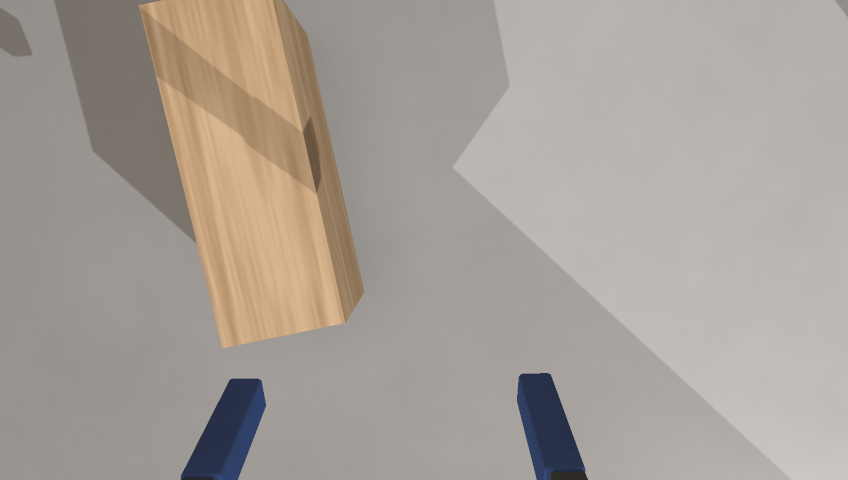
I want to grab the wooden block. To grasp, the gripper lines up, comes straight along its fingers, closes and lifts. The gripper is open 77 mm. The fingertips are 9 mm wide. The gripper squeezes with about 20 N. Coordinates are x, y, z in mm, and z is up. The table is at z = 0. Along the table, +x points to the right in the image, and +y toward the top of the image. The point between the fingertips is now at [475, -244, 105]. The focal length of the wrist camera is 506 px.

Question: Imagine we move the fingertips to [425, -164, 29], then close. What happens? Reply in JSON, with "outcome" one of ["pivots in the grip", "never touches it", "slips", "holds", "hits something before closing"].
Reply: {"outcome": "holds"}

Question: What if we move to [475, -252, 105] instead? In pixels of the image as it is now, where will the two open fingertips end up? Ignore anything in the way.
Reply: [265, 417] and [517, 412]

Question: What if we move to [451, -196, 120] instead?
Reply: [155, 238] and [442, 233]

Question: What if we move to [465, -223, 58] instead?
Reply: [274, 295] and [469, 292]

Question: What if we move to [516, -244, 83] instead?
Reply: [402, 369] and [623, 365]

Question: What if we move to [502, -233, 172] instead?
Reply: [301, 478] and [747, 469]

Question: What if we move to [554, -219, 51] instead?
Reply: [498, 281] and [686, 278]

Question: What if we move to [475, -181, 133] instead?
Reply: [222, 178] and [542, 173]

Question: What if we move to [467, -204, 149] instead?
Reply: [156, 289] and [520, 283]
